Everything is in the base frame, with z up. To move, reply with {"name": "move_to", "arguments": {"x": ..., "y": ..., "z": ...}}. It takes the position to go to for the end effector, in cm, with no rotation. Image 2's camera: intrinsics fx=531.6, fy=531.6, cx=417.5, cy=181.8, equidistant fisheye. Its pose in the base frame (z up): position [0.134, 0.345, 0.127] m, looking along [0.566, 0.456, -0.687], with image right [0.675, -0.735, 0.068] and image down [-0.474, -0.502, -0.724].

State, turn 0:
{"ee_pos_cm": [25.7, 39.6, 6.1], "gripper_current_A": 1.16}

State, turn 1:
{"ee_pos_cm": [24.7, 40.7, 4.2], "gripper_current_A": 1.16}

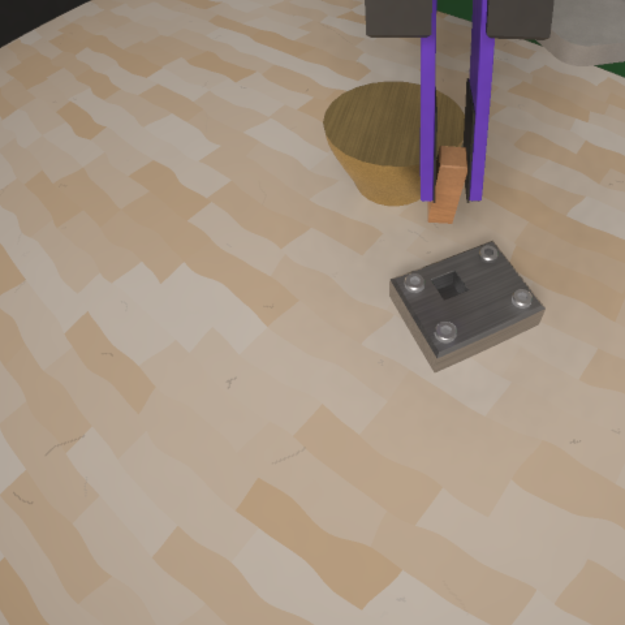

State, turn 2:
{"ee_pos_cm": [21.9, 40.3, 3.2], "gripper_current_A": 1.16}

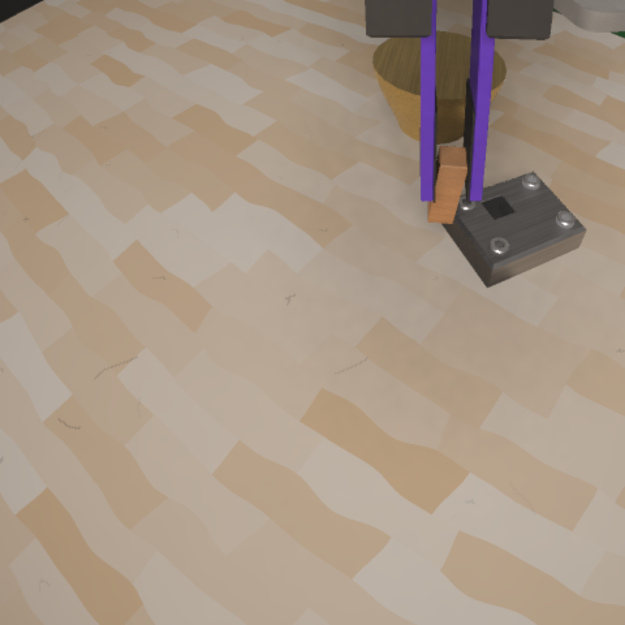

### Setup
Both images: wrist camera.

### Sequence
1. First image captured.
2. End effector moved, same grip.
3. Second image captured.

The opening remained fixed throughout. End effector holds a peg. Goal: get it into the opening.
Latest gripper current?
1.16 A

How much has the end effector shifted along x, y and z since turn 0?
[-3.8, 0.7, -2.9]
